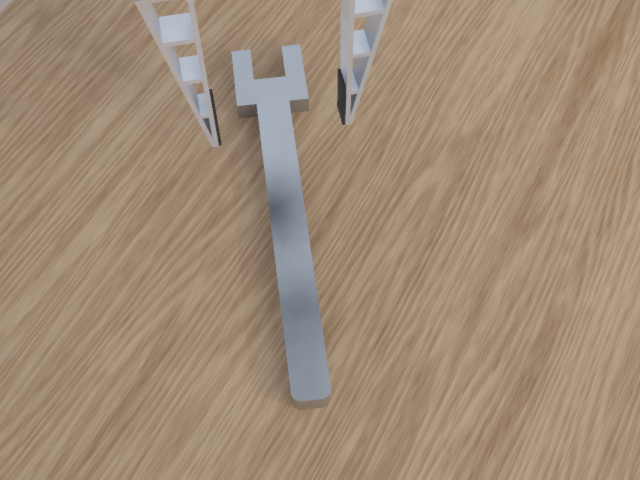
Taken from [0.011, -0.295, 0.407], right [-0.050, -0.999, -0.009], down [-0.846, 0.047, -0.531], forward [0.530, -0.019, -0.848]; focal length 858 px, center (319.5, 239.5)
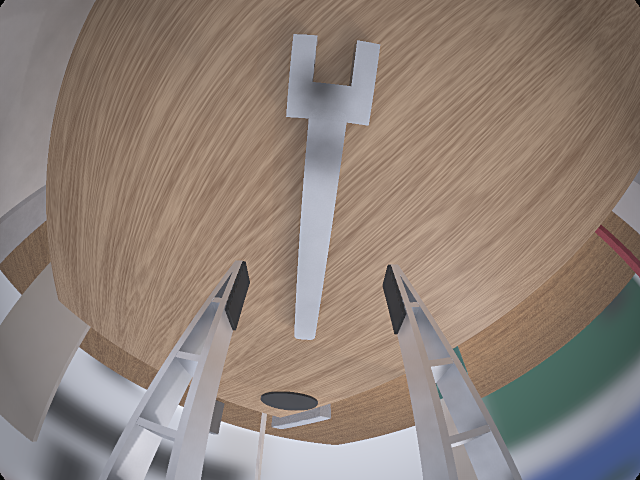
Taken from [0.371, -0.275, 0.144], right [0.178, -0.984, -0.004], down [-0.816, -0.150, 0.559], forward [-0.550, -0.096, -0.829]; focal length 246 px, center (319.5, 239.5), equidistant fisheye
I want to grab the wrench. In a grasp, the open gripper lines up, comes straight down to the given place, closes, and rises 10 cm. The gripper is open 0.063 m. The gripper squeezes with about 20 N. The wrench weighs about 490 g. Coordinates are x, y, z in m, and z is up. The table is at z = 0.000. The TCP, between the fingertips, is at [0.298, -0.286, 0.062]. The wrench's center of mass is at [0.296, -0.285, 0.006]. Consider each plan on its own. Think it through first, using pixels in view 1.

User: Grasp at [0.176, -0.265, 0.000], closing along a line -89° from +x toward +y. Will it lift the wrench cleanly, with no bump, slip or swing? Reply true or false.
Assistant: Open fingertips: [188, 397] and [313, 388]
Their height above the table: 0.000 m
Way in: a finger hits the wrench at [314, 392].
Answer: false

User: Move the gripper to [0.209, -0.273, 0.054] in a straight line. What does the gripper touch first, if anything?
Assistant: Path of the gripper's tip: [280, 125] to [258, 284]
Height above the table: 0.062 m to 0.054 m
Nothing is in the way.
Answer: Nothing

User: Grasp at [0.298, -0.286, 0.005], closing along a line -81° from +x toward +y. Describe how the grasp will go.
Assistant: Open fingertips: [230, 199] and [338, 180]
Their height above the table: 0.005 m
Way in: clear.
The fingers overlap it by 0.007 m from their tips.
Width at the pads: 0.020 m
Once gripped, the pads press on it head-on.
Weight: about 490 g
Center of mass: [284, 191], 0.002 m horizontally from the middle of where it's gripped
The pads can hold that.
Answer: It's held firmly, and lifts cleanly.

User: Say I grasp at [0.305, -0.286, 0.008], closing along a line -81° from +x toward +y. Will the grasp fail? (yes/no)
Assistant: Open fingertips: [230, 184] and [337, 165]
Their height above the table: 0.008 m
Way in: clear.
The fingers overlap it by 0.003 m from their tips.
Width at the pads: 0.020 m
Once gripped, the pads press on it head-on.
Weight: about 490 g
Center of mass: [284, 191], 0.009 m horizontally from the middle of where it's gripped
The pads can hold that.
Answer: no

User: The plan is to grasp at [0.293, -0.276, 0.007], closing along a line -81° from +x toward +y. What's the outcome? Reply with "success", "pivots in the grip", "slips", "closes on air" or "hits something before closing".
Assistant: Open fingertips: [212, 203] and [322, 185]
Their height above the table: 0.007 m
Way in: clear.
The fingers overlap it by 0.004 m from their tips.
Width at the pads: 0.020 m
Once gripped, the pads press on it head-on.
Weight: about 490 g
Center of mass: [284, 191], 0.002 m horizontally from the middle of where it's gripped
The pads can hold that.
Answer: success
